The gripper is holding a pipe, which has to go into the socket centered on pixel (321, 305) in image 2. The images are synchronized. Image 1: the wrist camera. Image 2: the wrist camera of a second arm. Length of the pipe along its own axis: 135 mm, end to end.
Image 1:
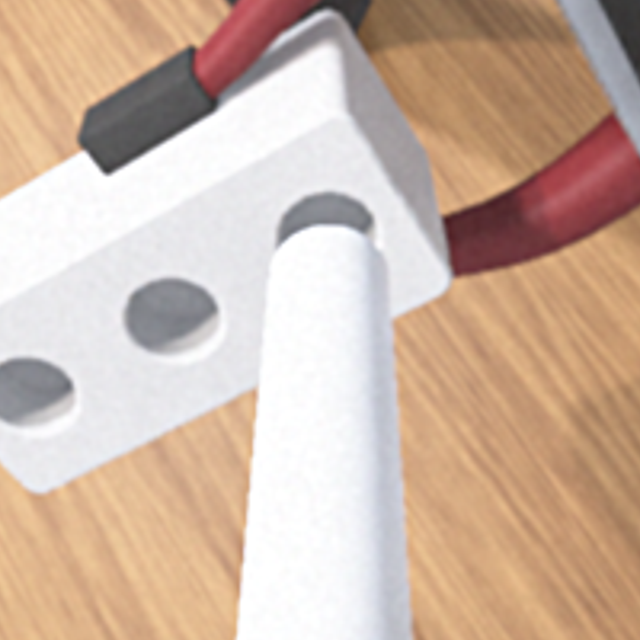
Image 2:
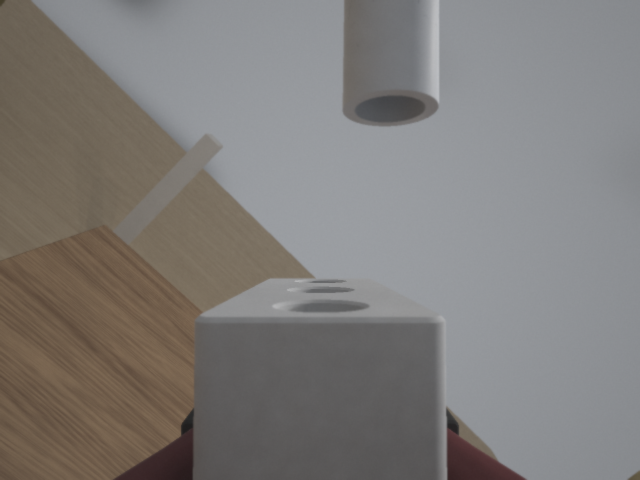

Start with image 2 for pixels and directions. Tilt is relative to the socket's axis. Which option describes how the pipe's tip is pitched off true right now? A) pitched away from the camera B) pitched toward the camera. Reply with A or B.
B

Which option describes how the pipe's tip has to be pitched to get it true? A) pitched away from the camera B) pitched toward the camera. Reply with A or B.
A

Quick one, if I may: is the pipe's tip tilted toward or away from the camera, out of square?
Toward

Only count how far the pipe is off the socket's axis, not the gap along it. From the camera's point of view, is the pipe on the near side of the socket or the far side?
The near side.

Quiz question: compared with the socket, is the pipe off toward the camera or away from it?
Toward it

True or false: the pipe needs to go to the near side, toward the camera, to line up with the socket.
False

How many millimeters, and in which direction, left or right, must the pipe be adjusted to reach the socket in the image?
11.9 mm, left
